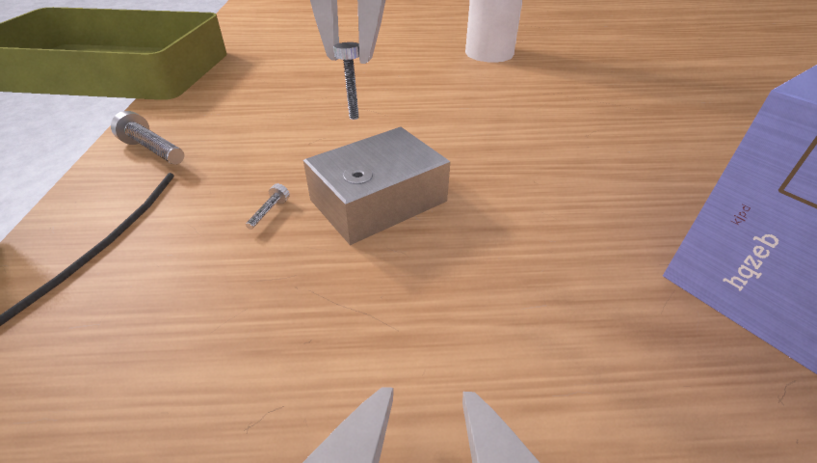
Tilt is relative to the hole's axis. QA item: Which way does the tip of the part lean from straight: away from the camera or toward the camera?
The tip leans 5° toward the camera.
